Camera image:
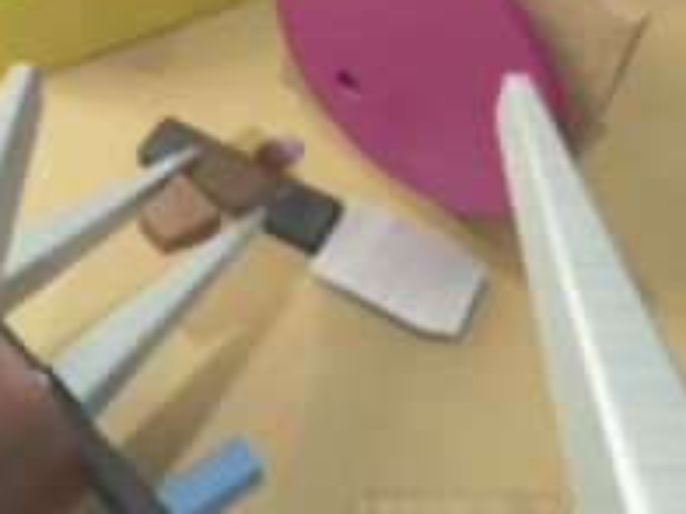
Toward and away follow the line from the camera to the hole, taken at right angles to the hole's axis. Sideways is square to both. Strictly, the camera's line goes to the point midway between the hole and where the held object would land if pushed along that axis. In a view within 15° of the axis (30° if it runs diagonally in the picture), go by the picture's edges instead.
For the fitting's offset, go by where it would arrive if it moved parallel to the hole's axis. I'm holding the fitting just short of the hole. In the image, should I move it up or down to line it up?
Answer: up

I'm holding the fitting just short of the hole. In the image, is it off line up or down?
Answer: down

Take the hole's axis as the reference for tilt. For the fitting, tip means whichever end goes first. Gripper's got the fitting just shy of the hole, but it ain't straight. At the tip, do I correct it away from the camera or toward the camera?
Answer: Toward

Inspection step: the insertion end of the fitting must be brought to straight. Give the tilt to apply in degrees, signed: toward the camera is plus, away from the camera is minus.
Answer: 7°

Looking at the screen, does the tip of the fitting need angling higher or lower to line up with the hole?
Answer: Higher

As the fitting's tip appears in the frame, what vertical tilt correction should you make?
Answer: Tip tilted up
